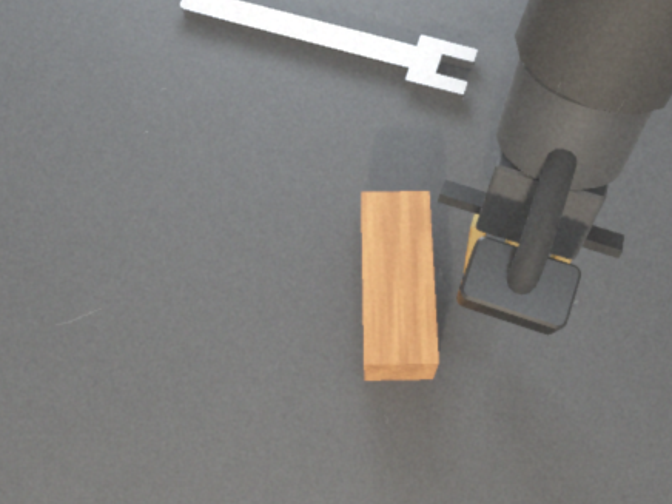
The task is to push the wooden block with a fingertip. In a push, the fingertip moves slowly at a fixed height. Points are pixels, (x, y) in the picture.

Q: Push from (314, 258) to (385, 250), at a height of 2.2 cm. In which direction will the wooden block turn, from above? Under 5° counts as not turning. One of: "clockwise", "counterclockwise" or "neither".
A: clockwise
